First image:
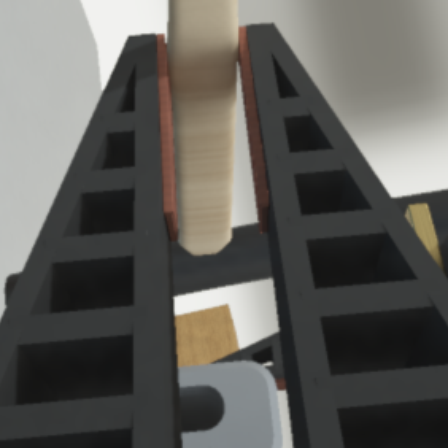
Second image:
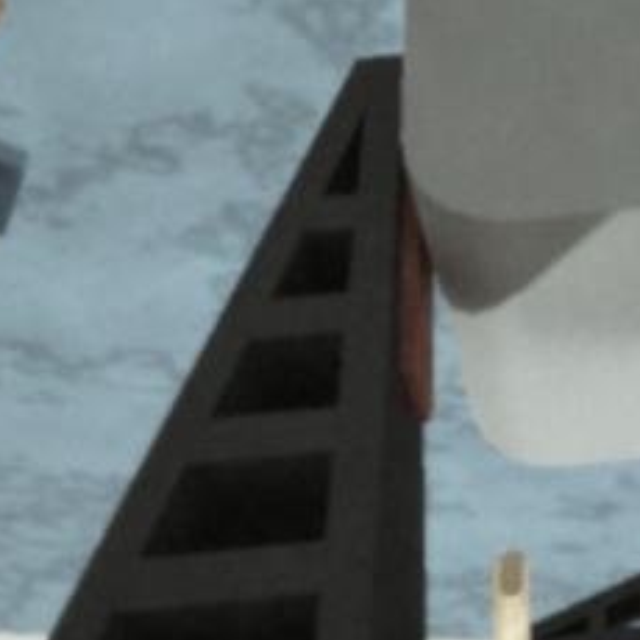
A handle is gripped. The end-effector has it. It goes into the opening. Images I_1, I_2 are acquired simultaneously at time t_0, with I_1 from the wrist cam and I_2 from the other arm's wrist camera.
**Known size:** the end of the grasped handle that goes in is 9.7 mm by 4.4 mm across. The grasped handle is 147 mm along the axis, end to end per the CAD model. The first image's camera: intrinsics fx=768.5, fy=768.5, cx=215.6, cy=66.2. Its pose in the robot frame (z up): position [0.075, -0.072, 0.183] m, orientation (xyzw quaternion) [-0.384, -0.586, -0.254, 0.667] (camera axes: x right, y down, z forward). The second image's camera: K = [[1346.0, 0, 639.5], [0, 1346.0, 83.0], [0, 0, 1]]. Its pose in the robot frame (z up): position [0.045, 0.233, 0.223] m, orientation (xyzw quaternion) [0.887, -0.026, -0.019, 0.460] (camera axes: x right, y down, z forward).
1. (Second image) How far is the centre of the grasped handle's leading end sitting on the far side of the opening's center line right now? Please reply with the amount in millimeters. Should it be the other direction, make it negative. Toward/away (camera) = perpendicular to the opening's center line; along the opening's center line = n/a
-5.4
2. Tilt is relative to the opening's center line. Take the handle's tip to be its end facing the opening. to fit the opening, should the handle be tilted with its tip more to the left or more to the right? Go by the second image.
left
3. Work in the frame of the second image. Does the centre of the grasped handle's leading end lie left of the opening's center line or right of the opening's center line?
left
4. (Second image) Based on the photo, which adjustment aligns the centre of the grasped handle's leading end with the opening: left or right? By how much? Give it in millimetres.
13.5 mm right
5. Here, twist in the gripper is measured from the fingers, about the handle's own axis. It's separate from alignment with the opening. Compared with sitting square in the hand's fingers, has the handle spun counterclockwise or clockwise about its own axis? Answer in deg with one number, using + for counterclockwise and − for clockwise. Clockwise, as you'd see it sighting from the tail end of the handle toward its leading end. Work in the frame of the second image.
+2
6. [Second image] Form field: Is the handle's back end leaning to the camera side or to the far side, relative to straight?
The back end leans 3° to the camera side.
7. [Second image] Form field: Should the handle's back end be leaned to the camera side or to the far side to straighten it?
The back end should be leaned 3° to the far side.
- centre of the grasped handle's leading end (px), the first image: (204, 248)
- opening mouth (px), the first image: (191, 408)
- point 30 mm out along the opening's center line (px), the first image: (182, 368)
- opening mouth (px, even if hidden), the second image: (581, 267)
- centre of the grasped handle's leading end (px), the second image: (510, 574)
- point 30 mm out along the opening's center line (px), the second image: (596, 410)
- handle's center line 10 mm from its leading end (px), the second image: (512, 606)
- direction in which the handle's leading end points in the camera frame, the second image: [0.05, -0.68, -0.73]
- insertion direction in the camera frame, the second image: [-0.02, -0.64, -0.77]
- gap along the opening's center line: 58.2 mm
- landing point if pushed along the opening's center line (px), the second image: (447, 346)
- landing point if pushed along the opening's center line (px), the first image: (217, 351)
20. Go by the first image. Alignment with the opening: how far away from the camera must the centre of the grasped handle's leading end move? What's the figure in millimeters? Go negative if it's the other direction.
-11.8
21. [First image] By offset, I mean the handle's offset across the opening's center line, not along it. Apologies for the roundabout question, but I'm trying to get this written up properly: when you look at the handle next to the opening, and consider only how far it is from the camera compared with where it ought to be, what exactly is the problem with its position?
It's too far from the camera
